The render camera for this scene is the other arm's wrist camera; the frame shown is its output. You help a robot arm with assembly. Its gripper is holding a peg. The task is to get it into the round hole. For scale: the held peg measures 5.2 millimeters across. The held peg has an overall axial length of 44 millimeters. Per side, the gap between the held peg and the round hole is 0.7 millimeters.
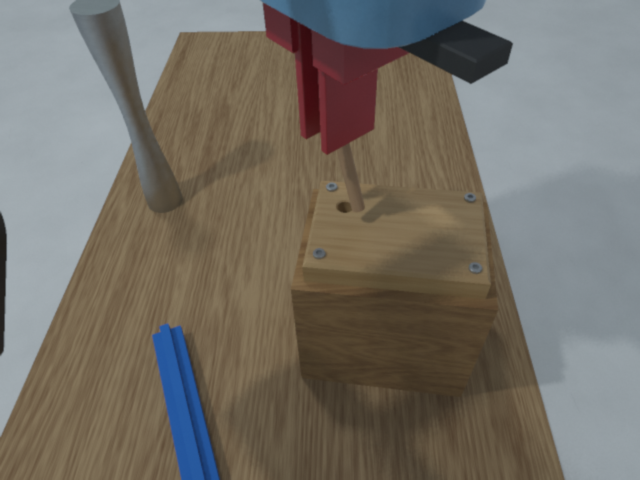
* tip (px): (358, 208)
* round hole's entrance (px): (345, 206)
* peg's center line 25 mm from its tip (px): (343, 150)
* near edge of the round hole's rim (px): (344, 211)
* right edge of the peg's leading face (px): (365, 207)
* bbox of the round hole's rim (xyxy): [337, 200, 353, 211]
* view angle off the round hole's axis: 46°
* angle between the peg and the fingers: 19°
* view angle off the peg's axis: 59°
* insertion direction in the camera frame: [0.02, 0.66, 0.75]
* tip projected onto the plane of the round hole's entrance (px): (358, 220)
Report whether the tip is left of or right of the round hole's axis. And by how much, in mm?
right, 5 mm
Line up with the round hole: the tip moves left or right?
left
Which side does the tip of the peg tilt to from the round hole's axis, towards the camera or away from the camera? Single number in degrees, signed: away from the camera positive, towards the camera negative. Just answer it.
-13
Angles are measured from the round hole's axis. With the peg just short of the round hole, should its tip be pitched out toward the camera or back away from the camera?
Back away from the camera
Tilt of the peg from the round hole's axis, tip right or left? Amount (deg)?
right, 14°
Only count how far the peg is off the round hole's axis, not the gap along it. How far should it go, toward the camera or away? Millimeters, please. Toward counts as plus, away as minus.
-8 mm
